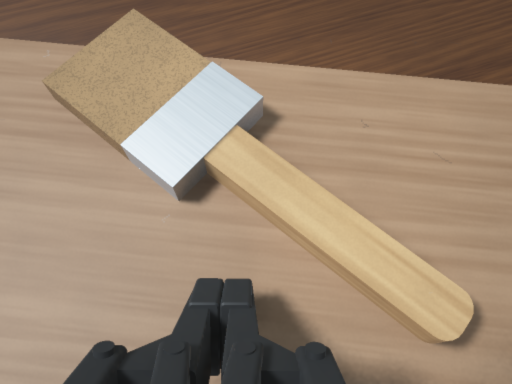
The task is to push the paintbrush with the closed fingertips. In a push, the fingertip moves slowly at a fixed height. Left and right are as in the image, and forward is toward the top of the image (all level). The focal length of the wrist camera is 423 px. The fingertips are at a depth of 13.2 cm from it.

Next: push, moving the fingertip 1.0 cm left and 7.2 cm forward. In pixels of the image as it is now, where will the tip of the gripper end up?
[204, 115]

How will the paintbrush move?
It slides along with almost no turn.
